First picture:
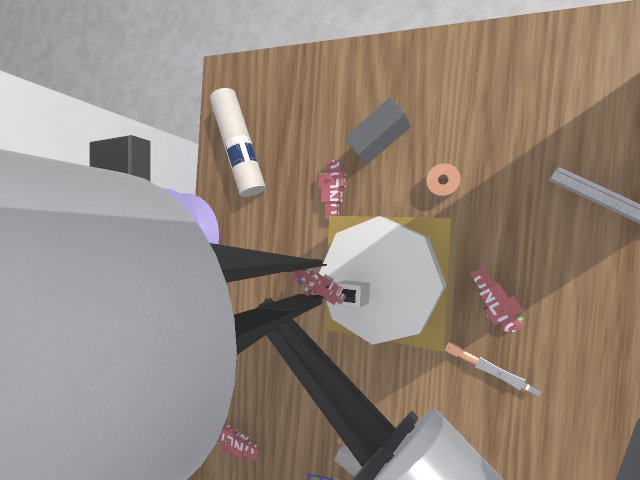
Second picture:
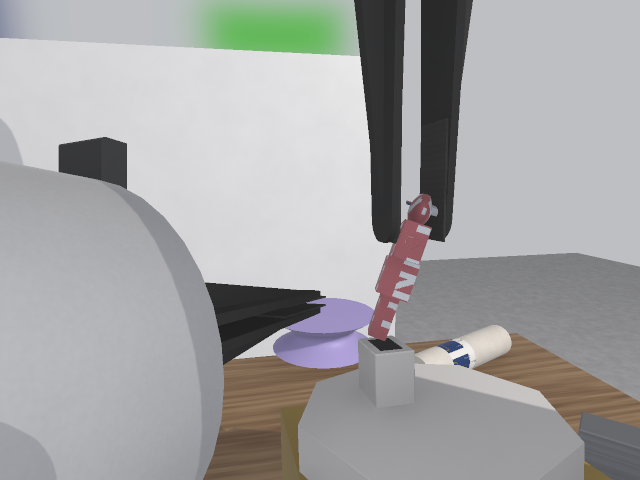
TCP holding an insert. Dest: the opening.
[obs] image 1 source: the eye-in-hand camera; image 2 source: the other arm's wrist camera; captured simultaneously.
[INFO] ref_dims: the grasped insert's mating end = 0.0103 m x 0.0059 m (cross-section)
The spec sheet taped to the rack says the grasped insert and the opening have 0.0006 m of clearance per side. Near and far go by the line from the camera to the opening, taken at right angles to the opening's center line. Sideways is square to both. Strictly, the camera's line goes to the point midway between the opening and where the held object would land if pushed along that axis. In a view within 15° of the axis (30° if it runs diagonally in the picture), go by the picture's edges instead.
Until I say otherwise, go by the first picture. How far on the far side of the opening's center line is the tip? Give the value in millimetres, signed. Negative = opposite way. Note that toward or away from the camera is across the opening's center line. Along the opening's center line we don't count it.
5
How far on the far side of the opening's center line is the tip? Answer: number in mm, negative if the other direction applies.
5
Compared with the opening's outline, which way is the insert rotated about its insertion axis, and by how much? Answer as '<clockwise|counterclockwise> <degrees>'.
clockwise 19.9
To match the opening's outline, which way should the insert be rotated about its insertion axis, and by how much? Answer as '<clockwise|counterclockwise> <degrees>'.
counterclockwise 19.9
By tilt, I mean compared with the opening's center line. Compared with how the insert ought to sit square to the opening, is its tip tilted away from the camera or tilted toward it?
Away from the camera
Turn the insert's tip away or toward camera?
toward
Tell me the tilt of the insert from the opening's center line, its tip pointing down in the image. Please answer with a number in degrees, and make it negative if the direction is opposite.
18.5
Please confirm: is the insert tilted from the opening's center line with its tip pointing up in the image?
No
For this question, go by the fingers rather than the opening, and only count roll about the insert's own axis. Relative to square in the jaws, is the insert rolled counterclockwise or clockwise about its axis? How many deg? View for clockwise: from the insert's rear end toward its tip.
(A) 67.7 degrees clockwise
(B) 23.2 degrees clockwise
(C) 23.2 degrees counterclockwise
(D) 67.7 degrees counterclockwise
B
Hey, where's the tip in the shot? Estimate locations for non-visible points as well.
x=336, y=296
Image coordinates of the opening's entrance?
x=346, y=295
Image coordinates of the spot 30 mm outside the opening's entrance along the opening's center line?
x=323, y=303
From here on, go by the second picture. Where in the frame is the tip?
x=375, y=335
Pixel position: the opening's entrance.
x=384, y=344
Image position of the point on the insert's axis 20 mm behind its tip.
x=395, y=279
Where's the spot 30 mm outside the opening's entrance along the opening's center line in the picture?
x=383, y=253
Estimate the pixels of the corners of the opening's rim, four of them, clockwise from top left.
x=368, y=340, x=388, y=338, x=402, y=348, x=381, y=350
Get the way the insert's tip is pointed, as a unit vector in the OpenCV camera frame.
[-0.33, 0.94, 0.03]
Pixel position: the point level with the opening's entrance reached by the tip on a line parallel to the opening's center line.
x=376, y=339
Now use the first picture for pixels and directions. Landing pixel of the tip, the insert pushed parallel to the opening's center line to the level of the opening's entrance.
x=338, y=296
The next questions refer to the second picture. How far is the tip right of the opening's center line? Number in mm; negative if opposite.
-3
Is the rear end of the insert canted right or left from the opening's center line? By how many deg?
20.2 degrees right
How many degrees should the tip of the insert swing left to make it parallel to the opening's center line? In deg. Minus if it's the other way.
-20.2
